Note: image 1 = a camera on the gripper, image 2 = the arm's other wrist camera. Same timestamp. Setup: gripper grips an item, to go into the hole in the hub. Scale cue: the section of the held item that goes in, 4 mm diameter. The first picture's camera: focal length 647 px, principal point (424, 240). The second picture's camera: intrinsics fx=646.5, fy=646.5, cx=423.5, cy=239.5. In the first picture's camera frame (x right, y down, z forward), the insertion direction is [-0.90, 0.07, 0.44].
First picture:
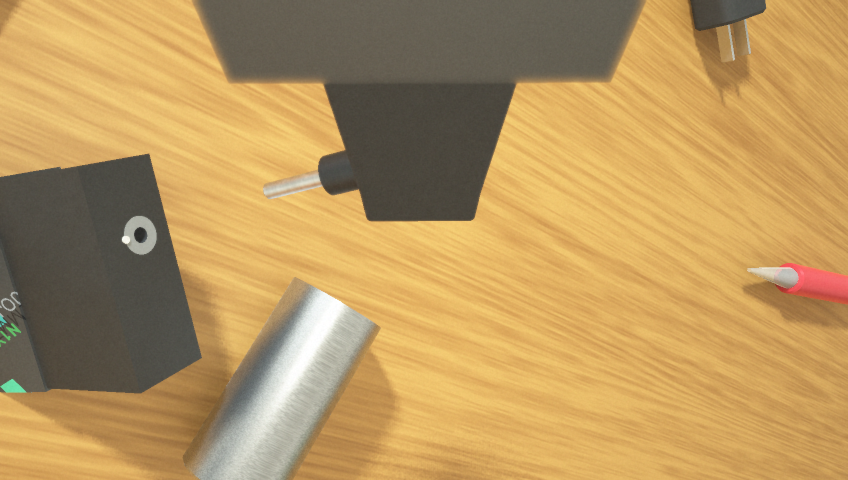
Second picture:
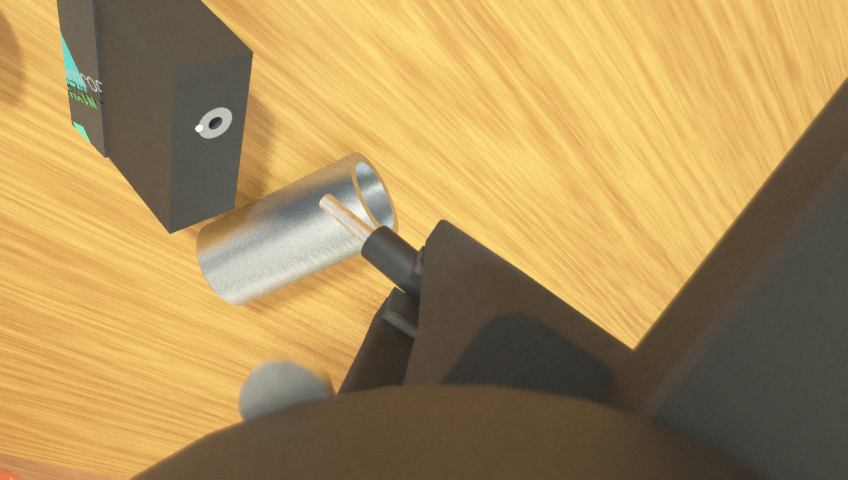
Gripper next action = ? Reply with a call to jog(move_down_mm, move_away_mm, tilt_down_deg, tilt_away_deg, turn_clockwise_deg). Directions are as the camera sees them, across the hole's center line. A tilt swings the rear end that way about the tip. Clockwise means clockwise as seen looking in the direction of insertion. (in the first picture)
jog(7.3, -2.9, 6, -3, 0)
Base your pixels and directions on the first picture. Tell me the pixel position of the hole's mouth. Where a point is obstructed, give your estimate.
(140, 235)
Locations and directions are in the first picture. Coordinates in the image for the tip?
(266, 191)
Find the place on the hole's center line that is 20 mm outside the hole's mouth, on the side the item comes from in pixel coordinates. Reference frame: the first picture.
(196, 229)
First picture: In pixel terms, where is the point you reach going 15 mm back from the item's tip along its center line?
(318, 178)
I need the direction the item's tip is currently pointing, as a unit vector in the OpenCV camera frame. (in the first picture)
[-0.90, 0.17, 0.40]
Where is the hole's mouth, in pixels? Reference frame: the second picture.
(215, 123)
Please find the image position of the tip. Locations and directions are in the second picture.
(323, 199)
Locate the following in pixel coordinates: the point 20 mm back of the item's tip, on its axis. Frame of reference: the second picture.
(381, 246)
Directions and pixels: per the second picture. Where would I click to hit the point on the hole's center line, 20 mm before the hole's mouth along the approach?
(257, 169)
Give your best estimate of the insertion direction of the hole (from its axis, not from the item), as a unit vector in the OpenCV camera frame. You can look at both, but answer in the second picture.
[-0.66, -0.67, 0.33]
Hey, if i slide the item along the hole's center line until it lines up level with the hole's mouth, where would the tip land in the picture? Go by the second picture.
(230, 99)
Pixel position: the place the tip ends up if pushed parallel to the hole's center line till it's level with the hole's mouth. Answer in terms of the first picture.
(145, 206)
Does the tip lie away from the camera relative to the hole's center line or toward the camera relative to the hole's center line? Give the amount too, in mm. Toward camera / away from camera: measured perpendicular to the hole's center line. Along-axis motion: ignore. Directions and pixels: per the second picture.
3 mm toward
